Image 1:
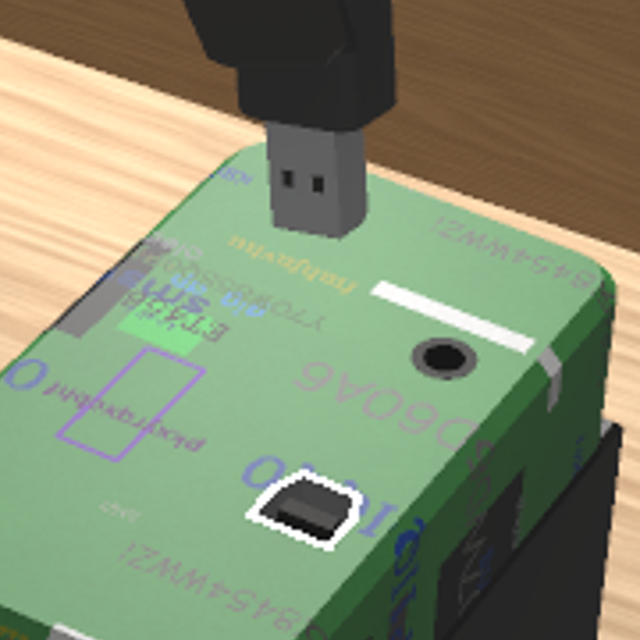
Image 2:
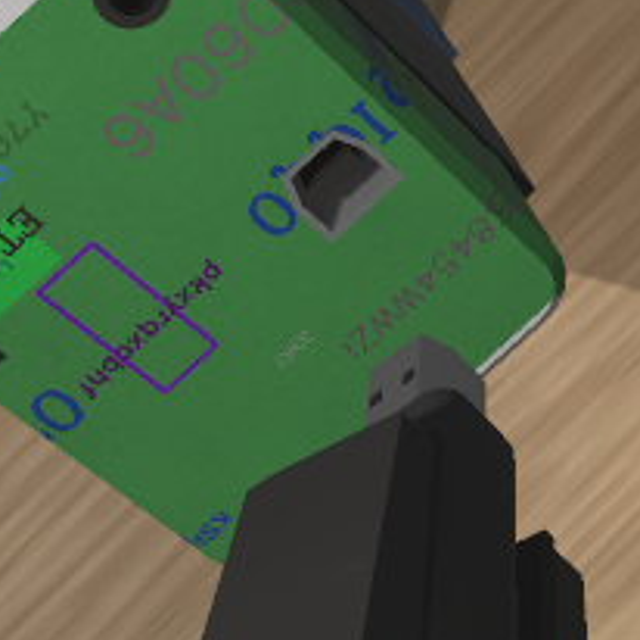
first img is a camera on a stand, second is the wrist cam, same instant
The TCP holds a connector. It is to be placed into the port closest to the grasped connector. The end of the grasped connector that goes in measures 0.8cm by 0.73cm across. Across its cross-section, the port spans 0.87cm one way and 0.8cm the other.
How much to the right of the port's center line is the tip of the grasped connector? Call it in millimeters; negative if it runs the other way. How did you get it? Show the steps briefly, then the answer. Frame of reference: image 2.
Tip at (423, 377), port at (337, 181)
Gap along the axis ≈ 38.2 mm
Pushed straight in, it lands at (336, 183)
Its miss has a component of 1.9 px to the left
Scale that way ≈ 9.75 px/mm
Offset = 1.9 / 9.75 = 0.2 mm
Final answer: -0.2
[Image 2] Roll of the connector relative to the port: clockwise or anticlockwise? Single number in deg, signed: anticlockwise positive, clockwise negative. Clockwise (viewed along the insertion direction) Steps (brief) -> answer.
Across its tip, its midline runs from (387, 402) to (459, 352)
Matched to the port, that would run from (388, 403) to (458, 351)
So it's rolled about 1° clockwise
Final answer: -1
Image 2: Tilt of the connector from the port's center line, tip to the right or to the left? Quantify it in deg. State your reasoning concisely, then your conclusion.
Tip at (423, 377)
10 mm back along its center line: (418, 447)
If it were straight, that would be at (452, 442)
The difference has a component of 32.8 px to the left
At about 12.51 px/mm, that's 32.8 / 12.51 = 2.6 mm
Its back end leans asin(2.6 / 10) = 15° that way, so its tip points to the right
Final answer: 15° right
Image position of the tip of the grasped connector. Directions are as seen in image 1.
(325, 221)
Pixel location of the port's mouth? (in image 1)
(309, 508)
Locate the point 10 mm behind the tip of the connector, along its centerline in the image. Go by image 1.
(319, 128)
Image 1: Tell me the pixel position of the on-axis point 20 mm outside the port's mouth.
(318, 362)
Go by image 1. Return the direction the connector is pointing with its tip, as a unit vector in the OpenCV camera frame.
[0.03, 0.92, 0.39]
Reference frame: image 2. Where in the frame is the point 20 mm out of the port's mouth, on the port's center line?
(379, 274)
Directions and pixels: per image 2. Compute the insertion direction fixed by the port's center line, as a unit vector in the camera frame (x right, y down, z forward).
[-0.32, -0.37, 0.87]
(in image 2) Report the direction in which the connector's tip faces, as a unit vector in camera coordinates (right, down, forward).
[-0.05, -0.39, 0.92]
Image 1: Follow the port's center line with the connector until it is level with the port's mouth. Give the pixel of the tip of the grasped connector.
(308, 507)
